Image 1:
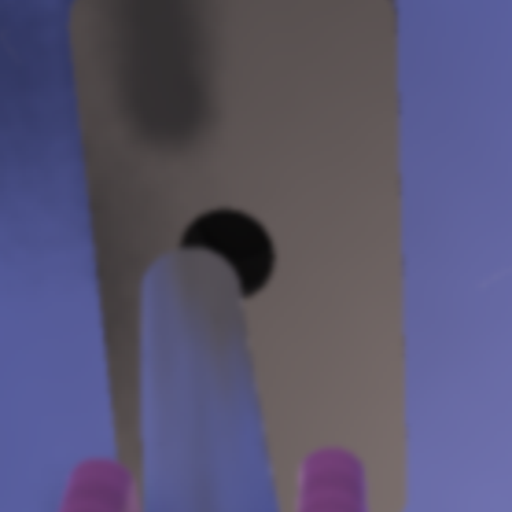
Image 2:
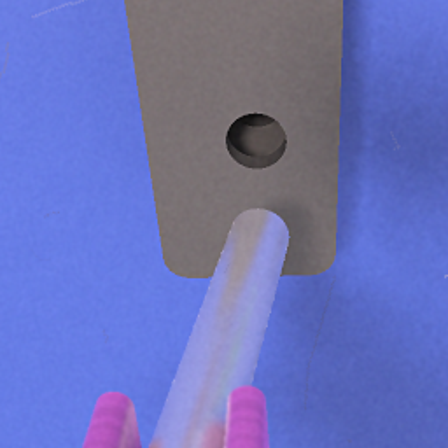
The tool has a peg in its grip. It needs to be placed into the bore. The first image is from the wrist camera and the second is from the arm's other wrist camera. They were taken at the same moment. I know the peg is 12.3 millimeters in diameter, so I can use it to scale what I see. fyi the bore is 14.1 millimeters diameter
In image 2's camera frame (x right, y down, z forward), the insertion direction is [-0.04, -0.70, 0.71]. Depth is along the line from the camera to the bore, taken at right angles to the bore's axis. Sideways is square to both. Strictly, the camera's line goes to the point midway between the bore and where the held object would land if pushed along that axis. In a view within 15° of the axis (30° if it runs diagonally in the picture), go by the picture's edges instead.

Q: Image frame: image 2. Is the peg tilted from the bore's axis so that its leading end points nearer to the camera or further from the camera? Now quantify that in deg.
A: Further, 3.9°
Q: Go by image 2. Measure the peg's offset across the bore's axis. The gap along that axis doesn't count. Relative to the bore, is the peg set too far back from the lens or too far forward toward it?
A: Too far back from the lens, 4 mm.
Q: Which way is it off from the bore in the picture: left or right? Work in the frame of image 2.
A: Right
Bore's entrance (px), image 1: (227, 255)
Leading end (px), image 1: (191, 294)
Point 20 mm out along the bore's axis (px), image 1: (210, 298)
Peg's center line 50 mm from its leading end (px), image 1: (209, 491)
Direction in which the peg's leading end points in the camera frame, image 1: [-0.19, -0.46, 0.87]
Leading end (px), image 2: (260, 235)
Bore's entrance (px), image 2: (256, 141)
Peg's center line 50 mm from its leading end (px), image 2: (210, 392)
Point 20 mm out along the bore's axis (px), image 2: (255, 187)
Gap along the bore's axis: 31 mm
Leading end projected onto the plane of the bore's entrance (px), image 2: (260, 158)
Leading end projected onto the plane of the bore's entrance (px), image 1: (219, 227)
